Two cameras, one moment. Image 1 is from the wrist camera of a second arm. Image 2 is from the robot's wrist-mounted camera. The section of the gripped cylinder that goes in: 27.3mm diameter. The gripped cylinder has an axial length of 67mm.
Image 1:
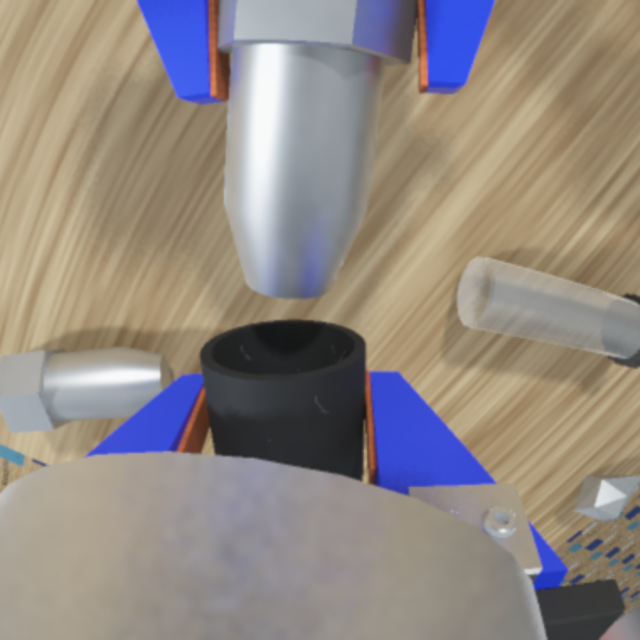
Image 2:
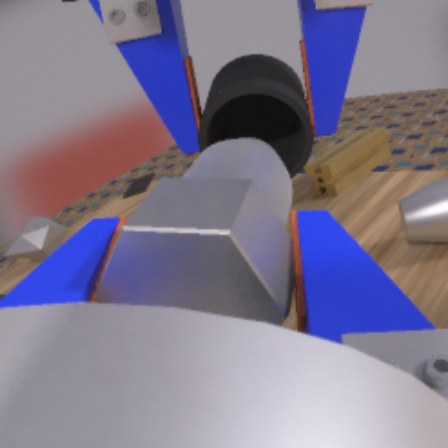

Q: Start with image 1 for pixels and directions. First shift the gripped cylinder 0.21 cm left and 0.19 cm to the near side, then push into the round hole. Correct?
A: No. Swing the gripped cylinder's rear end 6° left and 9° to the far side, pivoting on its tip. Then make that move, and push it straight in.
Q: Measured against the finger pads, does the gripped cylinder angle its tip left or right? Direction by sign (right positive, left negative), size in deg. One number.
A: -8
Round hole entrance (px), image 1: (282, 345)
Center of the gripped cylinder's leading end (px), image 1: (289, 281)
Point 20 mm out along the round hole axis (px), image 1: (277, 251)
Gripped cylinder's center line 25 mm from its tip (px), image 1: (299, 160)
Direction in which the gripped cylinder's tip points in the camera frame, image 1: [-0.10, 0.81, 0.58]
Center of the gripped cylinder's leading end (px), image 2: (250, 167)
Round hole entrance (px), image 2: (255, 140)
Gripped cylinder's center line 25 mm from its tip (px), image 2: (232, 204)
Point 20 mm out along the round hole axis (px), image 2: (254, 171)
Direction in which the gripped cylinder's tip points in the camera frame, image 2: [0.15, -0.51, 0.85]
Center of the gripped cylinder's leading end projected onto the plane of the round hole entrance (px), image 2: (250, 147)
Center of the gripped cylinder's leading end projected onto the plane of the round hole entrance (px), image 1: (292, 341)
